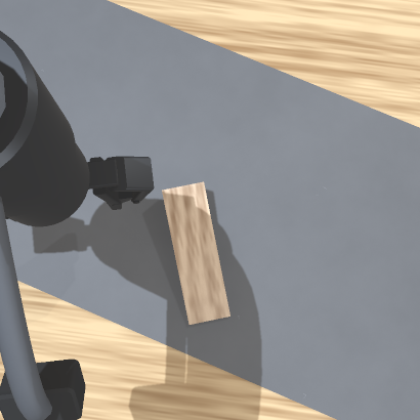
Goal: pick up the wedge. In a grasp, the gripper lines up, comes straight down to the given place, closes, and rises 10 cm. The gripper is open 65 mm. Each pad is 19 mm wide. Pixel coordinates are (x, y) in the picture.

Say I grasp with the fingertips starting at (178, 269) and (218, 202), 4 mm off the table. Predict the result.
A finger hits the wedge on the way in.
